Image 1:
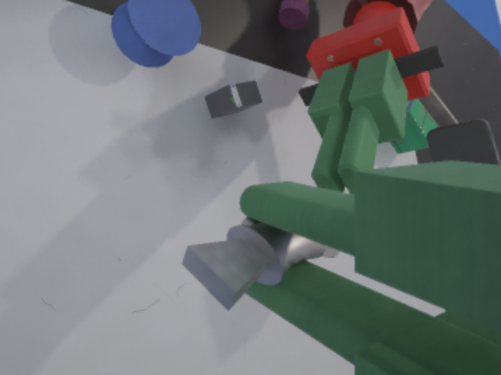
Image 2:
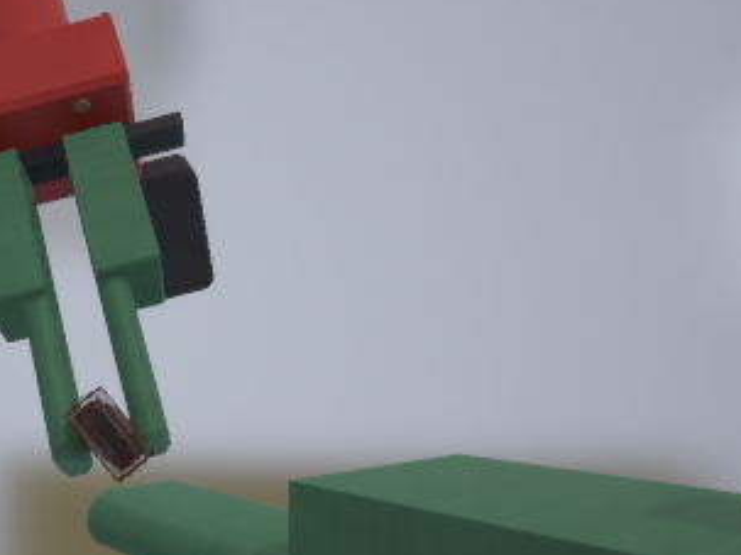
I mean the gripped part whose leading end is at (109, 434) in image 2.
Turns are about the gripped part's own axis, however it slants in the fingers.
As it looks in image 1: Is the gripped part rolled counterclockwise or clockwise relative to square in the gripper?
clockwise
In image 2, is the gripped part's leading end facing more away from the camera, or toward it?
toward
